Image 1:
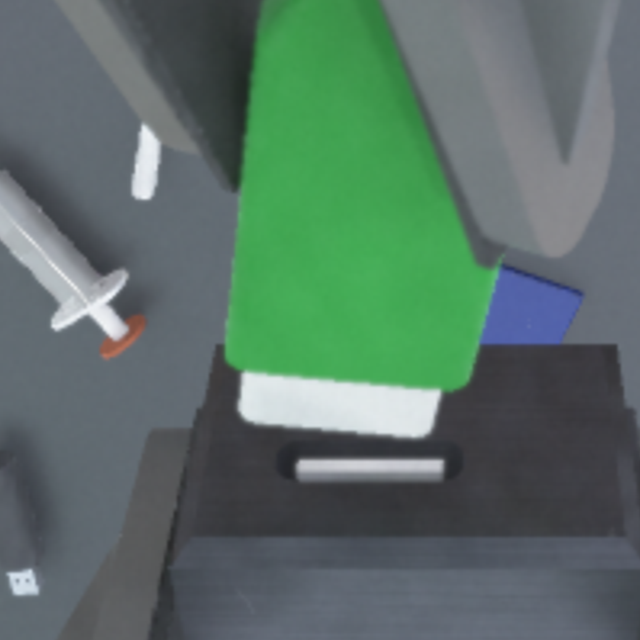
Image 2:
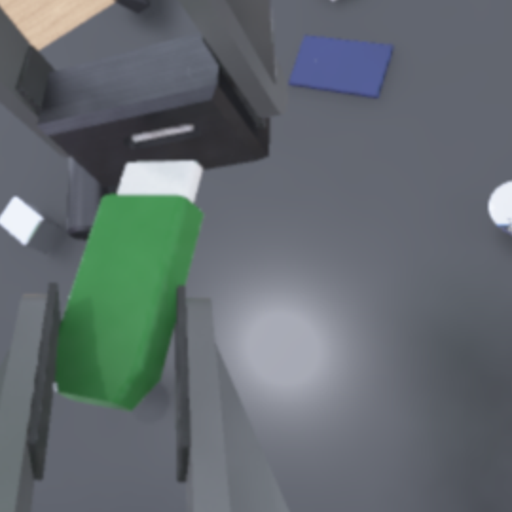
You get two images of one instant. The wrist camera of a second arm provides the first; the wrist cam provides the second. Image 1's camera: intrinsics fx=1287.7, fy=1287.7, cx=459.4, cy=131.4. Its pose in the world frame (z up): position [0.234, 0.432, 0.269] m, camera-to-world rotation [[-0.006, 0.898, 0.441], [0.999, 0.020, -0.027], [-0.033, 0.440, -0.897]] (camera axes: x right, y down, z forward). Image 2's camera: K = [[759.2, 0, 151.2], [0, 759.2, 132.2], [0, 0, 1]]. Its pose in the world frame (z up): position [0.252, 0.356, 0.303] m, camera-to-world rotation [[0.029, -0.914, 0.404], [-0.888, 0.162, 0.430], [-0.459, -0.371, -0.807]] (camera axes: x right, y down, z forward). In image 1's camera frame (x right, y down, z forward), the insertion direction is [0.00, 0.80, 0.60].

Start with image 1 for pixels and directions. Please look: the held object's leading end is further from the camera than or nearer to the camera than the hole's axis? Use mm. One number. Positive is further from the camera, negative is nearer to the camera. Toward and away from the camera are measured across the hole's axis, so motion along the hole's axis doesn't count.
-1.4

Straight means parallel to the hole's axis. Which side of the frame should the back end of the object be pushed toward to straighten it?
Left

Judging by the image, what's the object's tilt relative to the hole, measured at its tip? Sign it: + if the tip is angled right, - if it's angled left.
-10°

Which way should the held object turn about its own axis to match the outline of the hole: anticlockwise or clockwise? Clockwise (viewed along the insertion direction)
clockwise

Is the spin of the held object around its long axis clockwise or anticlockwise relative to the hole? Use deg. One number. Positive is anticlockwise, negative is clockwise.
+2

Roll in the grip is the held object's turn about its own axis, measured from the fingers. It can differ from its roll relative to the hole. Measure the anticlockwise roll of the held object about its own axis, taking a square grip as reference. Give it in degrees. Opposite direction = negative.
+33
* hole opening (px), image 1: (370, 459)
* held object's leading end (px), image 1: (336, 413)
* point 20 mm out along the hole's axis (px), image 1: (360, 304)
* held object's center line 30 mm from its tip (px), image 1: (386, 146)
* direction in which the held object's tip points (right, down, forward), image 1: [-0.18, 0.79, 0.59]
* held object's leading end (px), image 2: (163, 166)
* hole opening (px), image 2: (161, 137)
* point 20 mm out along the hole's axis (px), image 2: (150, 224)
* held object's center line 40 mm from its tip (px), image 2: (103, 368)
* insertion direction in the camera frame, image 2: [0.11, -0.83, 0.55]
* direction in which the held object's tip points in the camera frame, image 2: [0.27, -0.85, 0.45]
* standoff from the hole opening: 8.5 mm
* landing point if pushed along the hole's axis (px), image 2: (168, 130)
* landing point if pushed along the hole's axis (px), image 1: (341, 475)

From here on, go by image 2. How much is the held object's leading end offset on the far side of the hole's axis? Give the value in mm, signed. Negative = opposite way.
-2.8

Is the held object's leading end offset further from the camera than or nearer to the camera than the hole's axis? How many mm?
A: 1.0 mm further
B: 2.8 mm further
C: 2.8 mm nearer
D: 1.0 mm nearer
C
